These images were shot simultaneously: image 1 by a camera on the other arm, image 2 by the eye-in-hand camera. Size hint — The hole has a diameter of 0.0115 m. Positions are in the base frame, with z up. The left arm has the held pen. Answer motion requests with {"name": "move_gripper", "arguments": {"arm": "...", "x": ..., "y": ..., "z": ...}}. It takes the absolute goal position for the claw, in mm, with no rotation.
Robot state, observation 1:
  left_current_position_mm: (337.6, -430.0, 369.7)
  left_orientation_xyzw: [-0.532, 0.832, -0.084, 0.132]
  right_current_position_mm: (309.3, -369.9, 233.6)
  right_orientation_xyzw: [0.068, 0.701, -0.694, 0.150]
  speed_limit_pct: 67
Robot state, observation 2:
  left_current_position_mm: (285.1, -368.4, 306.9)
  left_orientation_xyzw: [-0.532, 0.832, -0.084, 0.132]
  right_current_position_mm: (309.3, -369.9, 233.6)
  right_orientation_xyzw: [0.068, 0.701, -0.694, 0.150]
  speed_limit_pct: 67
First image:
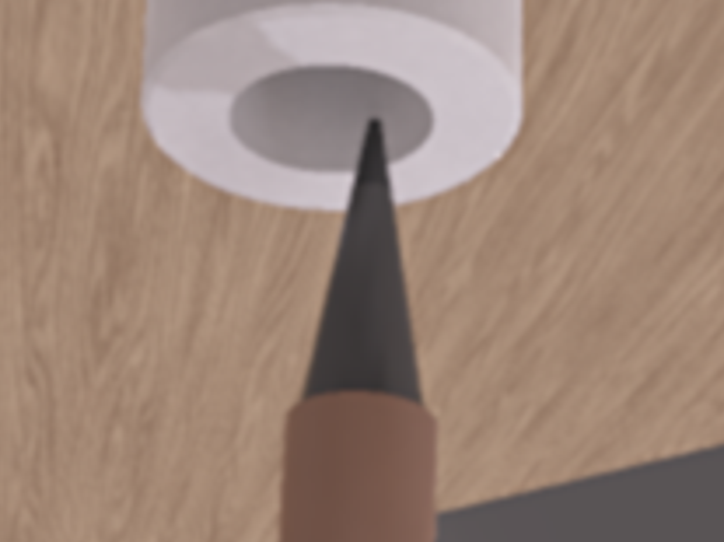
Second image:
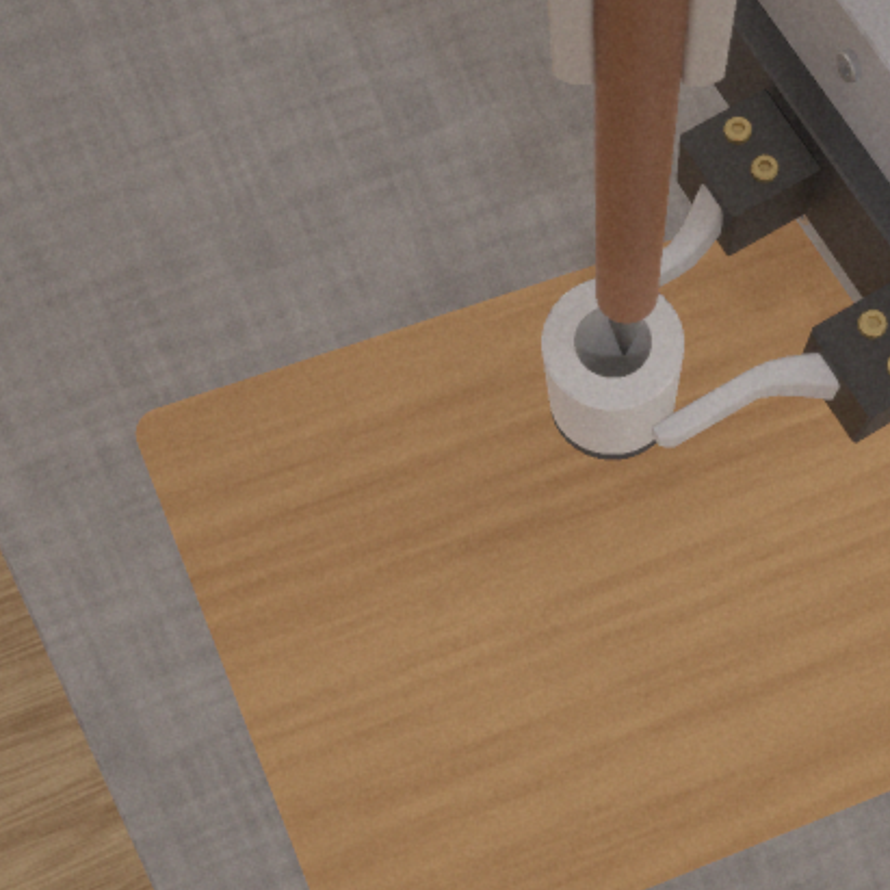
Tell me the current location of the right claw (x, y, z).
(309.3, -369.9, 233.6)
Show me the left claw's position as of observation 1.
(337.6, -430.0, 369.7)
